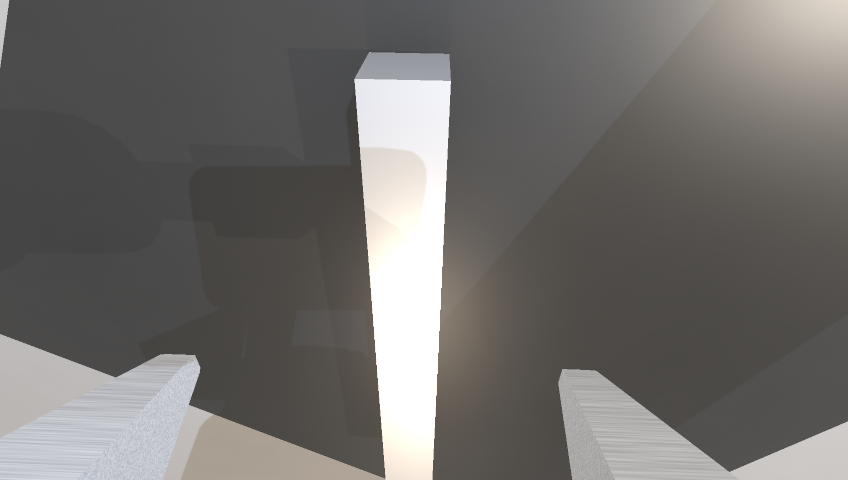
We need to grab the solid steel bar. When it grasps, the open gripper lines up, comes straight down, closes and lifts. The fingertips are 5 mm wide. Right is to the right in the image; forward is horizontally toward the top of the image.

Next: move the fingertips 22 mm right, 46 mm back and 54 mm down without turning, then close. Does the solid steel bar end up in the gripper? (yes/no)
yes
